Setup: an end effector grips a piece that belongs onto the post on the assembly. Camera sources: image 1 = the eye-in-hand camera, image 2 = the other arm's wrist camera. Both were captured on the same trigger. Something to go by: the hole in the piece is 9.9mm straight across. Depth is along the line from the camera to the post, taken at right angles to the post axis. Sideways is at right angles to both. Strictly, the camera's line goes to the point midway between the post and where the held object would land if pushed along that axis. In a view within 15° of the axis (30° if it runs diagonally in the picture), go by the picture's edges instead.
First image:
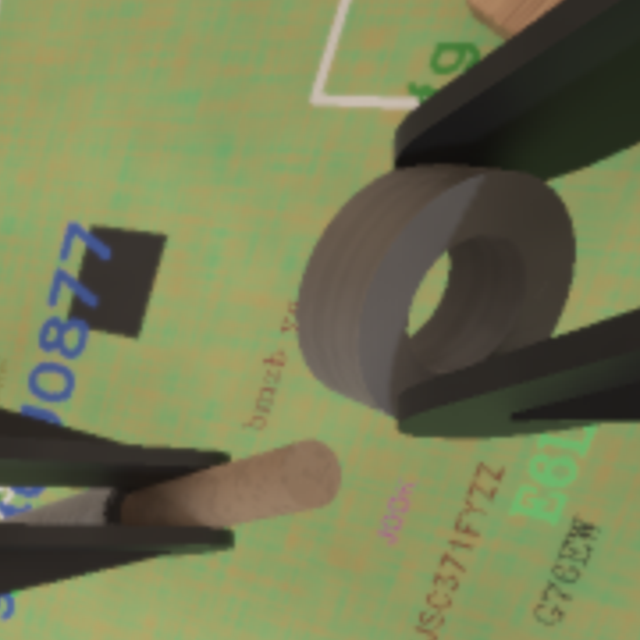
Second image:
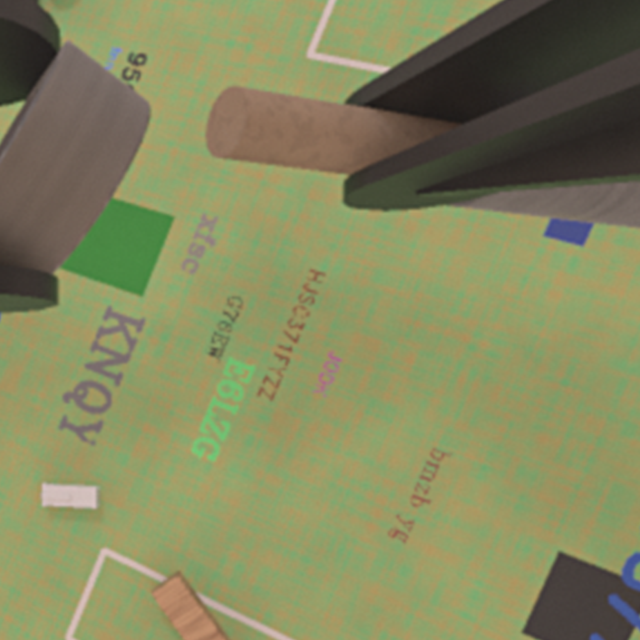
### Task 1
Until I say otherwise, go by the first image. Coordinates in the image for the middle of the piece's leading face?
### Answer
(394, 286)

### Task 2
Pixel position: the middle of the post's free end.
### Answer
(312, 474)

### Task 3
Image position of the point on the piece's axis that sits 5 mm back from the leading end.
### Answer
(439, 298)

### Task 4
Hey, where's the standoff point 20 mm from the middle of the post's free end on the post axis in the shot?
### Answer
(477, 432)

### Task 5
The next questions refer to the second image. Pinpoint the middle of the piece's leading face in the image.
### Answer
(82, 200)

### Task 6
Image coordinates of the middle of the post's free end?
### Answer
(225, 122)

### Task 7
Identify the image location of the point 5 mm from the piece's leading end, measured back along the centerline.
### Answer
(32, 166)

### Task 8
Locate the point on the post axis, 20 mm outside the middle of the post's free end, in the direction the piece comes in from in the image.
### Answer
(44, 95)

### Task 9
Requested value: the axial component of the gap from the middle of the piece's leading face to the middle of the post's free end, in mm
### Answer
19.1 mm

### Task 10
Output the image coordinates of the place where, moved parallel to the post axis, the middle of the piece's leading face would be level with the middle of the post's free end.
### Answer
(271, 219)

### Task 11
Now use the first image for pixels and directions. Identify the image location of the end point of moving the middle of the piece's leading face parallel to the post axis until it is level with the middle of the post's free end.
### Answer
(249, 353)

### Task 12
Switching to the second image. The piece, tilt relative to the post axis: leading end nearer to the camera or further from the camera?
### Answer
Nearer

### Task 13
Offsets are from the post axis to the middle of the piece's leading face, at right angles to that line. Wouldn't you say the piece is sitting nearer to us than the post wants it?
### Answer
Yes

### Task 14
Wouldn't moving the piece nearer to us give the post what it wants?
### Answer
No

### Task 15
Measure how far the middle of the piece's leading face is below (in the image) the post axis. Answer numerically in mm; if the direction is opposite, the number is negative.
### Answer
8.3

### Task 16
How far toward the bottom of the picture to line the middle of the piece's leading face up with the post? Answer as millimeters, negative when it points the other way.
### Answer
-8.3

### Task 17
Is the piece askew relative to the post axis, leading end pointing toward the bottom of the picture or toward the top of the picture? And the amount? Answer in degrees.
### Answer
Down, 26.5°

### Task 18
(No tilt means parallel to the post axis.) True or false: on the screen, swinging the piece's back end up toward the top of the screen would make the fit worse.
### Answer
True
